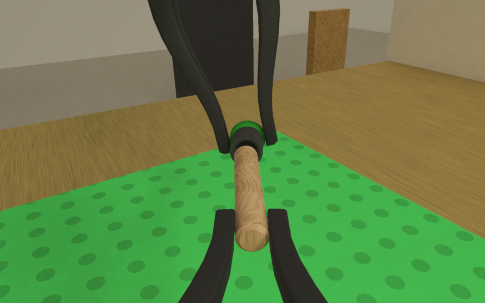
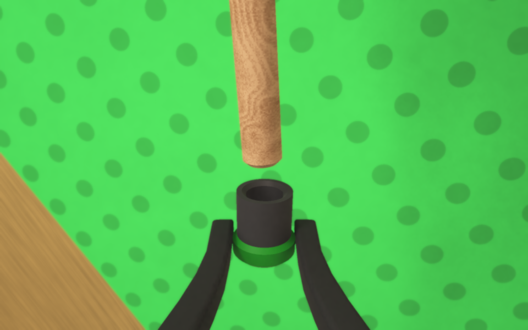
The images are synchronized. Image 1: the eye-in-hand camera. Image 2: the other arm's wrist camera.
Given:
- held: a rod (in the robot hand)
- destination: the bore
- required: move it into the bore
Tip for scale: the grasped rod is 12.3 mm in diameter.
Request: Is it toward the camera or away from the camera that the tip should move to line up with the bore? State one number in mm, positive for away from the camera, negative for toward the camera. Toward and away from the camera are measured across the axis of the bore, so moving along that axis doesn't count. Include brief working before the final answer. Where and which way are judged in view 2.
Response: View 2: tip at (262, 162), bore at (264, 190)
View 1: tip at (245, 155), bore at (246, 151)
Let g be the gap along the axis, d the offset away from view 2's camera, and s the offset to the right in view 2
s ≈ -0.7 mm
In view 2 it looks 8.7 mm out along the axis: 0.9 g + 0.44 d = 8.7
In view 1 it looks 1.8 mm out along the axis: 0.42 g + 0.87 d + 0.26 s = 1.8
Solving: g = 11.2 mm, d = -3.1 mm
So: 3.1
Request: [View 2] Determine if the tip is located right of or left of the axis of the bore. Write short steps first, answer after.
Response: Tip at (262, 162), bore at (264, 190)
Gap along the axis ≈ 11.2 mm
Pushed straight in, it lands at (262, 194)
Its miss has a component of 2.3 px left
Scale that way ≈ 3.06 px/mm
Offset = 2.3 / 3.06 = 0.8 mm
So: Left
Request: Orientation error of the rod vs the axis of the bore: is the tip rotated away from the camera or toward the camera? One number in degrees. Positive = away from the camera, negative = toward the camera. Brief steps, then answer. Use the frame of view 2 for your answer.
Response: If it were straight, the rod would be seen about 68° from end-on
It's seen about 68° from end-on
Its rear end leans 68 - 68 = 0°
So: 0
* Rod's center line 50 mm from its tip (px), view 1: (249, 205)
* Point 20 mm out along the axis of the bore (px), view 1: (244, 168)
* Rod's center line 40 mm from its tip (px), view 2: (253, 27)
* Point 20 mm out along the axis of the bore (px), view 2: (265, 132)
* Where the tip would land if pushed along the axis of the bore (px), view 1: (246, 146)
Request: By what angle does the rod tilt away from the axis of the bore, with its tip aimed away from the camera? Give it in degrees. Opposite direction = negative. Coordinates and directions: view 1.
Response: 1
